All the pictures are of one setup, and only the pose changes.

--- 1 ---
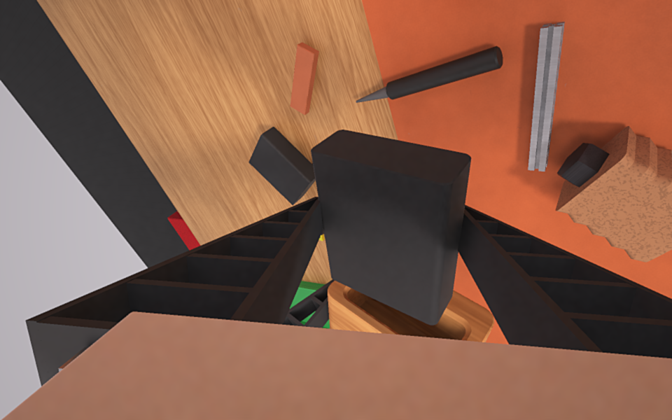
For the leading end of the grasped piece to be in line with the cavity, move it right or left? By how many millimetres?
right, 8.6 mm
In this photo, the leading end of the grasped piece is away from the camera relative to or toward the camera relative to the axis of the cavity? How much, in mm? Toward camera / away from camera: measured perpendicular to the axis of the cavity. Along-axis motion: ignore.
away, 1.9 mm
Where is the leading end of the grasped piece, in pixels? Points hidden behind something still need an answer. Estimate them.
(388, 285)

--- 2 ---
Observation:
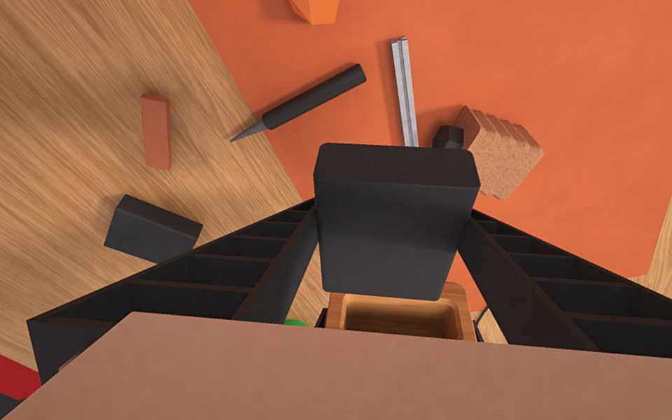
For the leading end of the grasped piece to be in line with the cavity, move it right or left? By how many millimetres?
right, 11.8 mm
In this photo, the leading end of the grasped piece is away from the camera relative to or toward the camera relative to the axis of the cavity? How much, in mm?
away, 2.9 mm
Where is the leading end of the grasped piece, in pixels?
(380, 277)
